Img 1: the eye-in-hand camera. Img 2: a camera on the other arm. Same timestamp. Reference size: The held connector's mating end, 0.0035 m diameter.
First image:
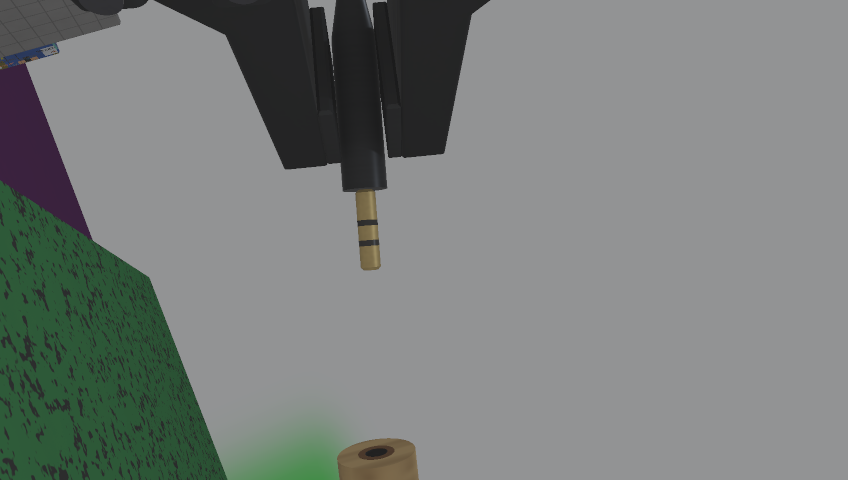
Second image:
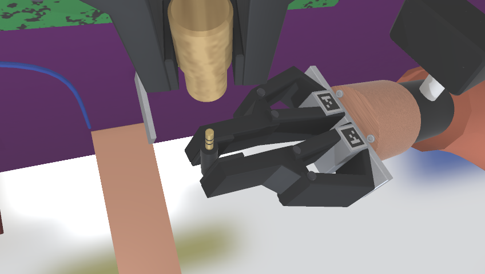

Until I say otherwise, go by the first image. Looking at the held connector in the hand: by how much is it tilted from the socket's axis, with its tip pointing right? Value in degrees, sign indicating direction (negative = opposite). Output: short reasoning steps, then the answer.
Tip at [371, 270]
30 mm back along its center line: [358, 98]
If it were straight, that would be at [352, 96]
The difference has a component of 6.0 px right
At about 5.81 px/mm, that's 6.0 / 5.81 = 1.0 mm
Its rear end leans asin(1.0 / 30) = 2° that way, so its tip points left
=> -2

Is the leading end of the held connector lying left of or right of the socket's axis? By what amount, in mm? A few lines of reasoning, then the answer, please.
Tip at [371, 270], socket at [376, 452]
Gap along the axis ≈ 31.6 mm
Pushed straight in, it lands at [390, 447]
Its miss has a component of 14.5 px right
Scale that way ≈ 5.74 px/mm
Offset = 14.5 / 5.74 = 2.5 mm
=> right, 2.5 mm

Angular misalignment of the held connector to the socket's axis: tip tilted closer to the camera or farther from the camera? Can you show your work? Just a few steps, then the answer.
Tip at [371, 270]
30 mm back along its center line: [358, 98]
If it were straight, that would be at [352, 96]
The difference has a component of 1.8 px farther from the camera
At about 0.89 px/mm, that's 1.8 / 0.89 = 2.0 mm
Its rear end leans asin(2.0 / 30) = 4° that way, so its tip points closer to the camera
=> closer

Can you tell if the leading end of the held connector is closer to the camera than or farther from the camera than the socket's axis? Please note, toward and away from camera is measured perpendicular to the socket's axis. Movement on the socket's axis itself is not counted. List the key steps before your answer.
The first image: tip at [371, 270], socket at [376, 452]
The second image: tip at [209, 131], socket at [206, 84]
Let g be the gap along the axis, d the offset away from the first image's camera, and s the offset to the right in the first image
s ≈ 2.5 mm
In the first image it looks 30.1 mm out along the axis: 0.94 g + 0.35 d = 30.1
In the second image it looks -0.5 mm across the axis (right is positive): -0.94 d + 0.34 s = -0.5
Solving: g = 31.5 mm, d = 1.4 mm
=> farther
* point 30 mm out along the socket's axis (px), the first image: [357, 281]
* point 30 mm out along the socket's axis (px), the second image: [210, 123]
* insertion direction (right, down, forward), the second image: [0.04, -0.42, -0.91]
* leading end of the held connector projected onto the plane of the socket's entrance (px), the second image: [205, 91]
